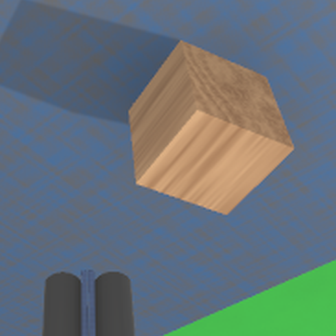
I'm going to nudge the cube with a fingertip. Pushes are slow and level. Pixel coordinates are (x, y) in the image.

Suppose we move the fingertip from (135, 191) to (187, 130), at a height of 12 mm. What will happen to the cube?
It slides along with almost no turn.
